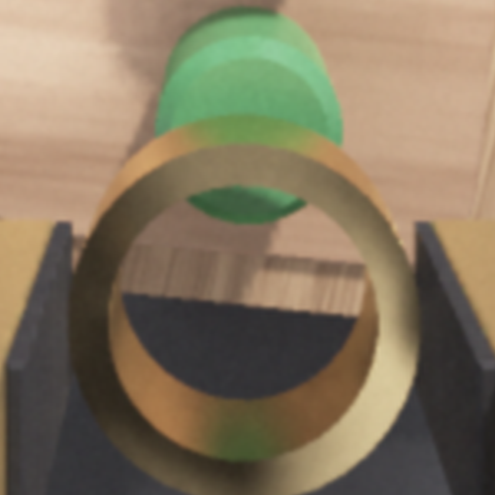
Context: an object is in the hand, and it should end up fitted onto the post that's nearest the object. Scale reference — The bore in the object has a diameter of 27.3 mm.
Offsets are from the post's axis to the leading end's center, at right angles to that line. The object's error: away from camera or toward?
Away from the camera.

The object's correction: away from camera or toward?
Toward the camera.
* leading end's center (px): (242, 275)
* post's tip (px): (249, 136)
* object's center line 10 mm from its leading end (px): (243, 317)
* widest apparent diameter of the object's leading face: 325 px
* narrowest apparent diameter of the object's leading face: 318 px
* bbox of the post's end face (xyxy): [171, 57, 328, 214]
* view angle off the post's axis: 18°
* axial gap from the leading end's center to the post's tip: 6.9 mm
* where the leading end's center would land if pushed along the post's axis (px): (240, 248)
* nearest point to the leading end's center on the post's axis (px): (251, 156)
